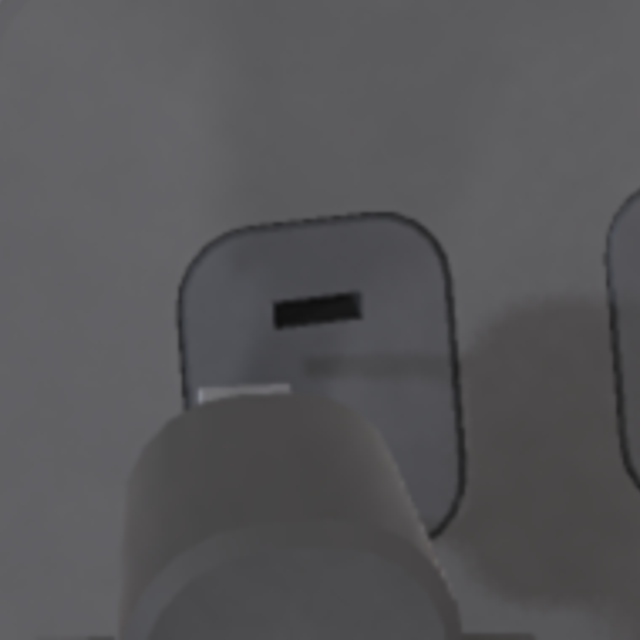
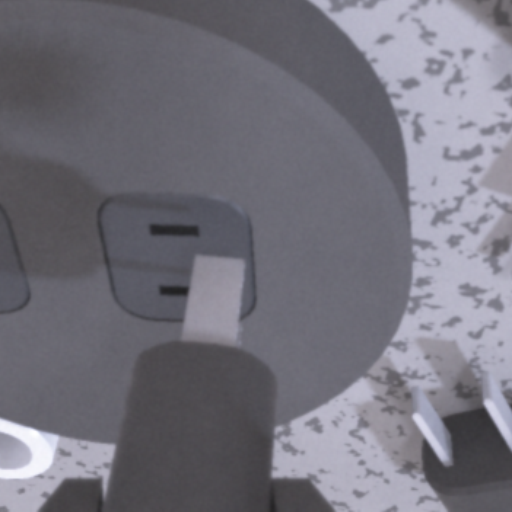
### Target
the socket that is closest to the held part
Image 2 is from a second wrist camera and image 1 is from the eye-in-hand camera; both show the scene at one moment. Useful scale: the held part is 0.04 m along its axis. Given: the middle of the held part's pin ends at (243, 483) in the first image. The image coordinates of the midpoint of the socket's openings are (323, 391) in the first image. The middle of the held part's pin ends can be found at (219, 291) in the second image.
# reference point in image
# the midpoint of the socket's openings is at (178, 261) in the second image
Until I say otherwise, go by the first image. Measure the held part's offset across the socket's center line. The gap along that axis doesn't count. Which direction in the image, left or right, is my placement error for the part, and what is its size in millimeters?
Left, 7.5 mm
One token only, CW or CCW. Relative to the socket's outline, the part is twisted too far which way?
CW
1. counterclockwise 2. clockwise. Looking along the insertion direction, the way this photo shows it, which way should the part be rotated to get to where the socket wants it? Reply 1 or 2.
1
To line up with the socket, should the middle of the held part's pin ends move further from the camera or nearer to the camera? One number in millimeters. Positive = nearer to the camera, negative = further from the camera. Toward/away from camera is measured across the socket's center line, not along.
1.9
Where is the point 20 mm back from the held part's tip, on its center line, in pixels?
(264, 603)
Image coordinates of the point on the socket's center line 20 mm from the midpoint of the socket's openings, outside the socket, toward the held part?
(357, 484)
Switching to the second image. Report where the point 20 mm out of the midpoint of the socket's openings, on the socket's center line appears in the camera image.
(156, 377)
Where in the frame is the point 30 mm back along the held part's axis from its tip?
(190, 499)
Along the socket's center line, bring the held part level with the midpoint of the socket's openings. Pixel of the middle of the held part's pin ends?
(225, 247)
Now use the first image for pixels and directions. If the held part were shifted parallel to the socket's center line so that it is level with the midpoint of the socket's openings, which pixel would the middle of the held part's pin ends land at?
(237, 446)
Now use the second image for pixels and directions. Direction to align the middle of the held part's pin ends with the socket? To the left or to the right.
left
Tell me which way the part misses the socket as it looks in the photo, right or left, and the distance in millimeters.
Right, 6.2 millimeters
